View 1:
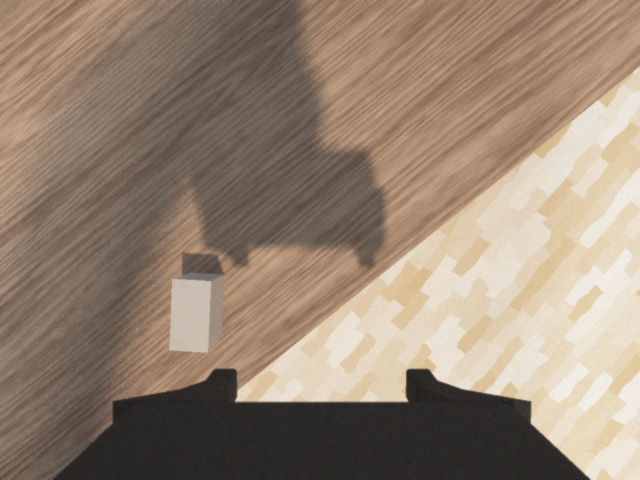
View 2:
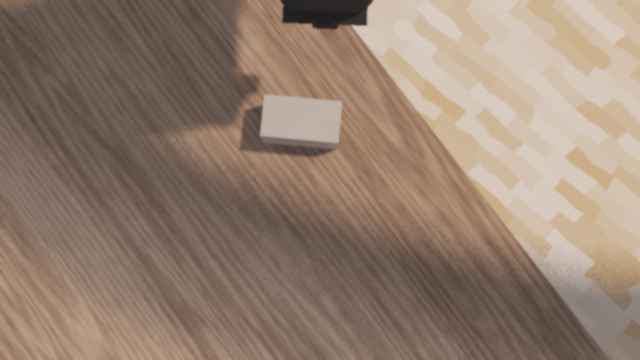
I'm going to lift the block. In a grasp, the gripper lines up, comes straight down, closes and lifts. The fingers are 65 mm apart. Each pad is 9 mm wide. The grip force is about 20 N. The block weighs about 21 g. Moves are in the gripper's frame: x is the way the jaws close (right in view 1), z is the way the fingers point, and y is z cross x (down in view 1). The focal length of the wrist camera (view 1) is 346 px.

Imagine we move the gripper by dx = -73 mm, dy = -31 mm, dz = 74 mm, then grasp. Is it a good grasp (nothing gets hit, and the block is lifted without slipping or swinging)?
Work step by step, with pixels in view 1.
Open fingertips: [144, 276] and [253, 276]
Their height above the table: 13 mm
Way in: clear.
The fingers overlap it by 14 mm from their tips.
Width at the pads: 21 mm
Once gripped, the pads press on it head-on.
Weight: about 21 g
Center of mass: [198, 310], 19 mm horizontally from the middle of where it's gripped
The pads can hold that.
Answer: Yes.
